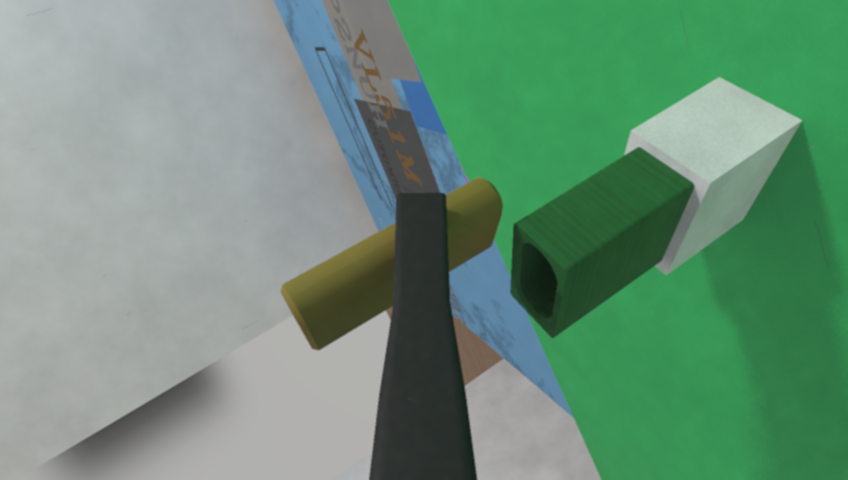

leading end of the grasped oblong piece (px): (486, 212)
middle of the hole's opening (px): (534, 284)
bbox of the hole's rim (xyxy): [517, 244, 554, 319]
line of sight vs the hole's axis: 67 degrees
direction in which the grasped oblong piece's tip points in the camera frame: [0.83, -0.47, 0.29]
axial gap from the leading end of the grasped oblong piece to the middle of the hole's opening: 1 mm
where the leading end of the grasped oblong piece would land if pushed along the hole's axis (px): (488, 211)
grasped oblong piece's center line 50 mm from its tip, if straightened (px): (317, 314)
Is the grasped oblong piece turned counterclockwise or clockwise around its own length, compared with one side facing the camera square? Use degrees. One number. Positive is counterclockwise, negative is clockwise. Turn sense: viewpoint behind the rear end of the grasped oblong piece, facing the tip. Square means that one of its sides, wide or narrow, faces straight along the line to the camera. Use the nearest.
23
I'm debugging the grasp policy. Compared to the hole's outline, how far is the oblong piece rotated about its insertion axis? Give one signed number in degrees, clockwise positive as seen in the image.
12°
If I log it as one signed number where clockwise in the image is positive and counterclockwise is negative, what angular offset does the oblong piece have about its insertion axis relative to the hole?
12°
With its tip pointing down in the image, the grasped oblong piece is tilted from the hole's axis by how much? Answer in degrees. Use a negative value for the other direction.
1
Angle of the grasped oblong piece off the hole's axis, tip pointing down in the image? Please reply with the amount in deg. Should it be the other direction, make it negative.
1
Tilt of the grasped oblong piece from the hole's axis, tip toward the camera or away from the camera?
away
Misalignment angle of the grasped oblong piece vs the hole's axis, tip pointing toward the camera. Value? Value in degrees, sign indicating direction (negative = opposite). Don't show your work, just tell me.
-2
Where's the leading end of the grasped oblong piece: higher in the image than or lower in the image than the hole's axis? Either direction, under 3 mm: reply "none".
higher
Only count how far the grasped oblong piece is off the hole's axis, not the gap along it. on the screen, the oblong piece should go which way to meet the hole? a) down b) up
a
